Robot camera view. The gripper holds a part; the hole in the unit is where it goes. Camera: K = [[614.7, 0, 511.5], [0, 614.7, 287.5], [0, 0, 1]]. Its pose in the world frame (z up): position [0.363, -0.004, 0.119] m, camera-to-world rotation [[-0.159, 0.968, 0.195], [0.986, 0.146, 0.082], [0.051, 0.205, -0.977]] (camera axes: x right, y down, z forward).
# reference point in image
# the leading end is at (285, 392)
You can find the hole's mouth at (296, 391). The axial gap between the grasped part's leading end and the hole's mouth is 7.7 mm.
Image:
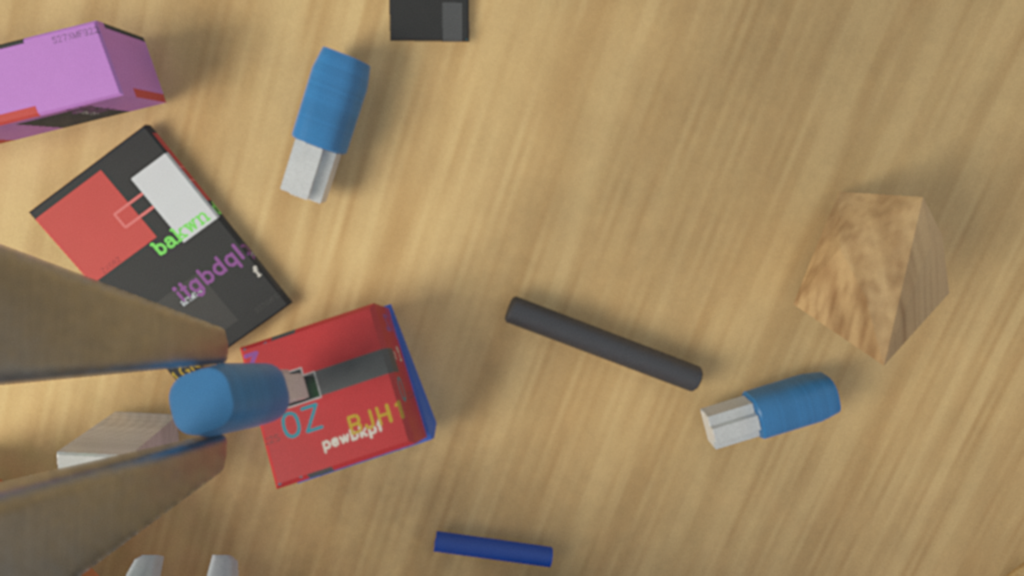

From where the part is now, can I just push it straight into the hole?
Yes. It's lined up and straight, so guide it straight in.

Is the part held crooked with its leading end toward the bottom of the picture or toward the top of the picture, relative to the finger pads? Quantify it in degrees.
down, 4.0 degrees

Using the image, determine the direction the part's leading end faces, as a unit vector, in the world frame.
[0.30, 0.16, -0.94]

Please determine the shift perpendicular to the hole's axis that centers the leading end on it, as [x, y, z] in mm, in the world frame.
[0.0, -0.1, 0.0]

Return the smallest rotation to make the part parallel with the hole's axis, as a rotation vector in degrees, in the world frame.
[0, 0, 0]

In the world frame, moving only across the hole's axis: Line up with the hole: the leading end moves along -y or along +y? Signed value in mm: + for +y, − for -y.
-0.1

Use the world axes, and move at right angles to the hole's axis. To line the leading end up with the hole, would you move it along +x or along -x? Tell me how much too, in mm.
0.0 mm

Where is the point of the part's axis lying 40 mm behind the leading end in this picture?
(202, 401)

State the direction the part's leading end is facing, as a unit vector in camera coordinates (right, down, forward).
[0.06, 0.12, 0.99]

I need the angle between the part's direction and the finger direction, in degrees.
14.1 degrees

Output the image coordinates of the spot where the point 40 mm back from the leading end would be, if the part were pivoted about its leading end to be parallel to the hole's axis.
(202, 399)

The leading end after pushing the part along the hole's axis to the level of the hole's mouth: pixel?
(297, 390)

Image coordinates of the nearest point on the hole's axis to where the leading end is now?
(285, 392)
